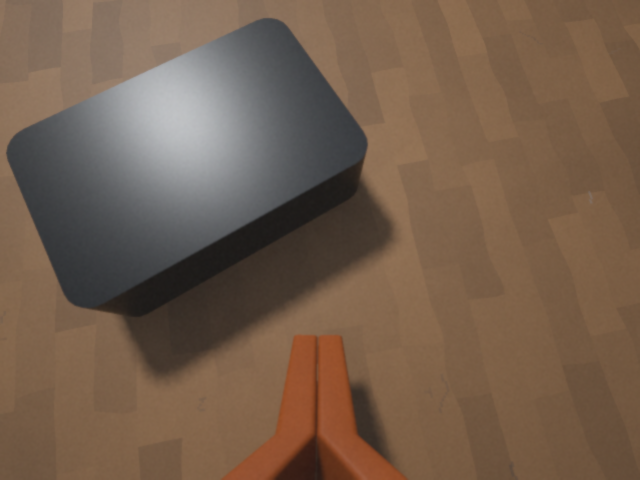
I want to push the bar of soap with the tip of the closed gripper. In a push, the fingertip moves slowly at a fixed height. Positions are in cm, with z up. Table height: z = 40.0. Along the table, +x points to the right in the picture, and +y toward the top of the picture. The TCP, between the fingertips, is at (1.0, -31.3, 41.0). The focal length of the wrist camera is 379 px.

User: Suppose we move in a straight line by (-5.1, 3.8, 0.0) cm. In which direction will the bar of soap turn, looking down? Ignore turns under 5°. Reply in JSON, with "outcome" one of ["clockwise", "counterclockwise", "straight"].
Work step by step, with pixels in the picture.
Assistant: The push goes from (317, 363) to (146, 229).
In the picture, it goes mostly left.
The center of mass is at (202, 167). Projected to the push's height, it's at (204, 171).
The push's line passes below the center of mass.
Pushing left, below the center of mass, turns it clockwise.
Answer: {"outcome": "clockwise"}

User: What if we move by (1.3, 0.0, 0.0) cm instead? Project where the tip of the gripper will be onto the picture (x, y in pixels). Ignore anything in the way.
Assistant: (367, 362)

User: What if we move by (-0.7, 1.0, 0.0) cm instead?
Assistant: (291, 324)

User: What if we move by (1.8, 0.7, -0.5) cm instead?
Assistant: (379, 338)

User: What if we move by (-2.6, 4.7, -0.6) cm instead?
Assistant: (237, 209)
